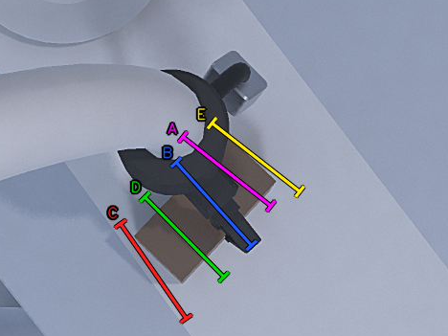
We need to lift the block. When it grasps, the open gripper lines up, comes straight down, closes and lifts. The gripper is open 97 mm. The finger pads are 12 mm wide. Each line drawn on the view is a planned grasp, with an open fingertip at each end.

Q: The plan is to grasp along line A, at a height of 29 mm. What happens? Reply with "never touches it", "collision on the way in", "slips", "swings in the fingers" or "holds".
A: holds
